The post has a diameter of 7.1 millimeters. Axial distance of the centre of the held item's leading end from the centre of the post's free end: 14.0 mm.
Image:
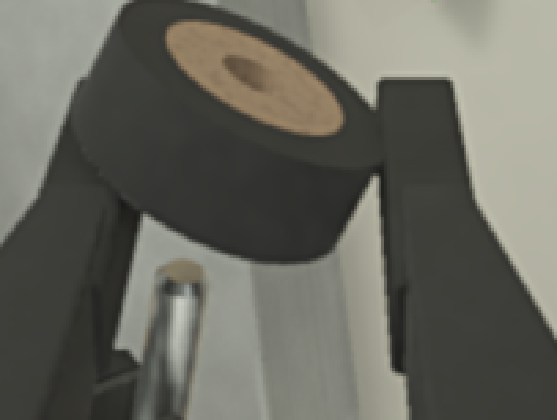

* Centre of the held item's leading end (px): (205, 170)
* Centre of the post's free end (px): (184, 270)
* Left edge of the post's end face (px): (165, 268)
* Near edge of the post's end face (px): (182, 283)
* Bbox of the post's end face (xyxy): [165, 258, 204, 283]
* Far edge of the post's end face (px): (186, 258)
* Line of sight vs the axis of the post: 54°
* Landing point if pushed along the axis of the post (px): (189, 273)
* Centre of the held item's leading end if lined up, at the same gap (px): (201, 168)

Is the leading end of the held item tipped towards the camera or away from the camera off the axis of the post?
Towards

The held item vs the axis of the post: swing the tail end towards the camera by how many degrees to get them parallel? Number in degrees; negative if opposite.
6

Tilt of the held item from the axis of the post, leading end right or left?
Left
